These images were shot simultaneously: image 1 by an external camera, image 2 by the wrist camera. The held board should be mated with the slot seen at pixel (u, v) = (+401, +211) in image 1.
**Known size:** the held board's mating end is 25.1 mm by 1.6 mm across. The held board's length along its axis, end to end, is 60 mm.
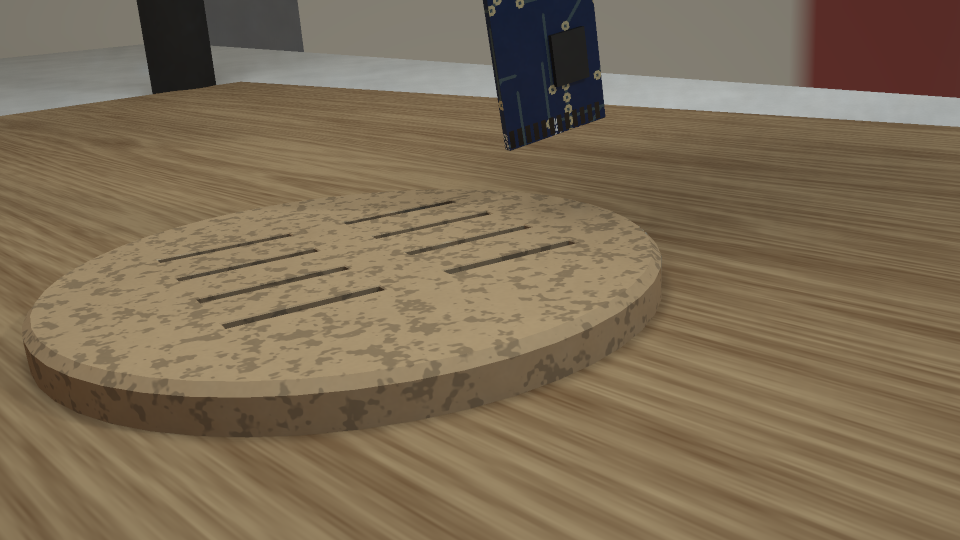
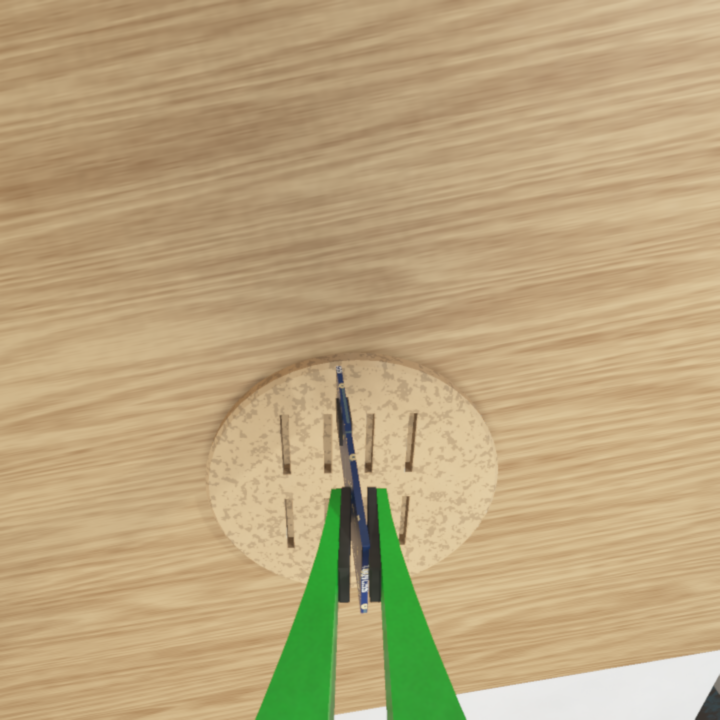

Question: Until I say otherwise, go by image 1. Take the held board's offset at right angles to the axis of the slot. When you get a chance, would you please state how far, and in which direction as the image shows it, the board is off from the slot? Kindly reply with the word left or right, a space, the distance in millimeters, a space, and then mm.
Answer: right 34.1 mm
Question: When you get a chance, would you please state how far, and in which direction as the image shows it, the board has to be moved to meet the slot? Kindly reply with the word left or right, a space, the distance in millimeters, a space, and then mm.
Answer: left 34.1 mm
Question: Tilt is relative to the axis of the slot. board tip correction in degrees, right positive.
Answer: -5
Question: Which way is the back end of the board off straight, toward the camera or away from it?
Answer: Toward the camera, by 7°.
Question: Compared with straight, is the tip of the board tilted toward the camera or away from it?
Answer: The tip is tilted 7° away from the camera.
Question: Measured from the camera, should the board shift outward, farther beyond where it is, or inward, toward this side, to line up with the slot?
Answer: Outward
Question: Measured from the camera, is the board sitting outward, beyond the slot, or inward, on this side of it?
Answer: Inward
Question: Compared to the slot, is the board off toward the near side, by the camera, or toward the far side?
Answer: Toward the near side, 2.3 mm.
